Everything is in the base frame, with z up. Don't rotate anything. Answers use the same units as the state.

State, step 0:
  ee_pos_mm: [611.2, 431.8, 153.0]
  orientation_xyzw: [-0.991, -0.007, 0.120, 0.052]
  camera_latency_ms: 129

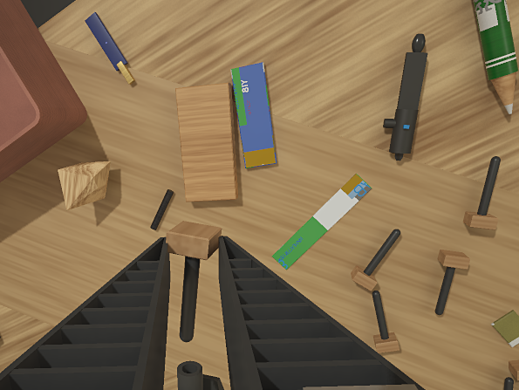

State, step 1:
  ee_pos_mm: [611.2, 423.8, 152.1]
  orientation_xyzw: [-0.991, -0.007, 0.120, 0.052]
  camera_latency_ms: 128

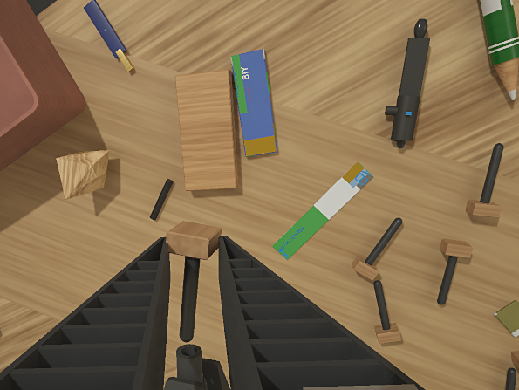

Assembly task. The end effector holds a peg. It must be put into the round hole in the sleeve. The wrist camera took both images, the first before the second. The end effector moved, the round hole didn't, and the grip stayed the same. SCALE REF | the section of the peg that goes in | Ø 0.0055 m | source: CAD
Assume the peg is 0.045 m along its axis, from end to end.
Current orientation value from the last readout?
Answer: [-0.991, -0.007, 0.120, 0.052]

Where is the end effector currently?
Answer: [611.2, 423.8, 152.1]

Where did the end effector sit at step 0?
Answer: [611.2, 431.8, 153.0]

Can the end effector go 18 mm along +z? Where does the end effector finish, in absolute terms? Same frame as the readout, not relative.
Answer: [611.2, 423.8, 170.1]
